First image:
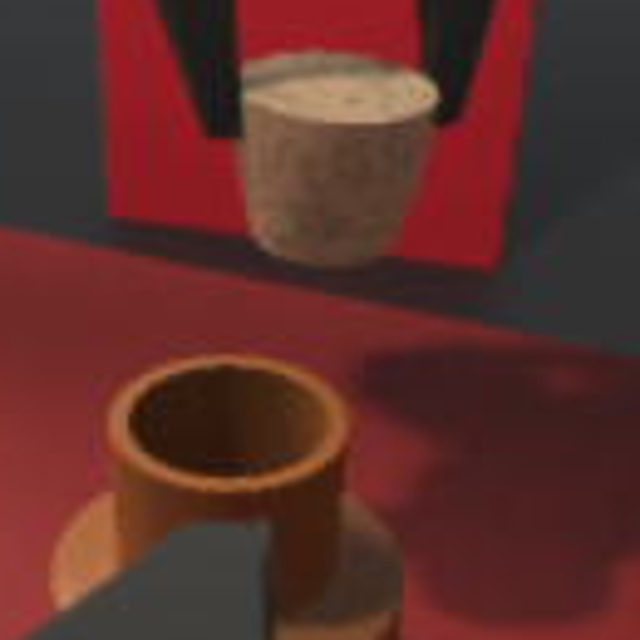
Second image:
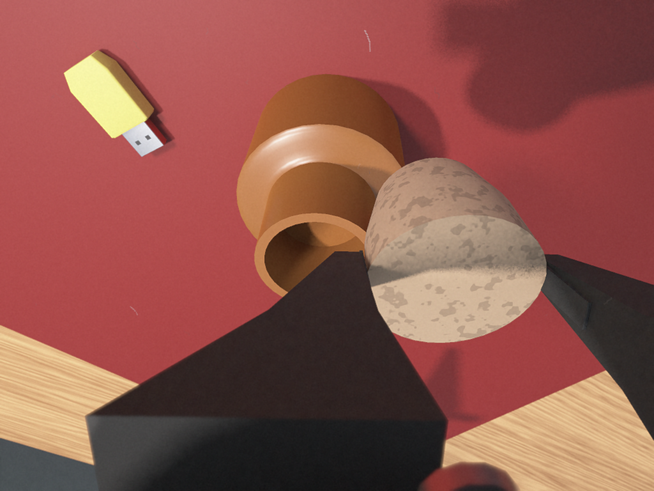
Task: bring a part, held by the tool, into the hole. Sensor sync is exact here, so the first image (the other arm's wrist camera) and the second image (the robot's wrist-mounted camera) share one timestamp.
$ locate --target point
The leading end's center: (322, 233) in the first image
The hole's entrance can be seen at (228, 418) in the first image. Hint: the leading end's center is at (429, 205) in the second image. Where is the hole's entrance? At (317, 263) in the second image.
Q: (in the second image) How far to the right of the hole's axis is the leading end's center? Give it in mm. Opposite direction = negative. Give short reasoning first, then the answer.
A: Leading end at (429, 205), hole at (317, 263)
Gap along the axis ≈ 12.7 mm
Pushed straight in, it lands at (422, 175)
Its miss has a component of 107.5 px right
Scale that way ≈ 3.74 px/mm
Offset = 107.5 / 3.74 = 28.7 mm
Answer: 28.7
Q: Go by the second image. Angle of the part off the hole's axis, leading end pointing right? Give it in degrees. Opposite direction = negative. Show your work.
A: Leading end at (429, 205)
20 mm back along its center line: (447, 266)
If it were straight, that would be at (442, 266)
The difference has a component of 4.8 px right
At about 5.35 px/mm, that's 4.8 / 5.35 = 0.9 mm
Its back end leans asin(0.9 / 20) = 3° that way, so its leading end points left
Answer: -3
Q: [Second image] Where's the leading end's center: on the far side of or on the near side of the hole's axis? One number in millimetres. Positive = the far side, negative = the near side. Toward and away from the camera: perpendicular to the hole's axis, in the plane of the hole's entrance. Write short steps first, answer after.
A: The second image: leading end at (429, 205), hole at (317, 263)
The first image: leading end at (322, 233), hole at (228, 418)
Let g be the gap along the axis, d the offset away from the second image's camera, and s the offset to the right in the second image
s ≈ 28.7 mm
In the second image it looks -15.2 mm out along the axis: 0.68 g + 0.72 d - 0.11 s = -15.2
In the first image it looks 31.5 mm out along the axis: 0.83 g - 0.52 d + 0.21 s = 31.5
Solving: g = 12.7 mm, d = -28.7 mm
Answer: -28.7
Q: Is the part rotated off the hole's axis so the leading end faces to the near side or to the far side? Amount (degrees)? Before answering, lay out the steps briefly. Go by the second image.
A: If it were straight, the part would be seen about 37° from end-on
It's seen about 37° from end-on
Its back end leans 37 - 37 = 0°
Answer: 0 degrees
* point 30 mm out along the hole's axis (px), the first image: (230, 240)
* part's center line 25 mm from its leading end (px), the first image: (336, 88)
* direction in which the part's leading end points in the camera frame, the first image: [-0.05, 0.81, 0.59]
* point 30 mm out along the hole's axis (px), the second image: (309, 348)
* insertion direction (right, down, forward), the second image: [0.05, -0.64, 0.76]
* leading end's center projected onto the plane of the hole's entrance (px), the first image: (319, 299)
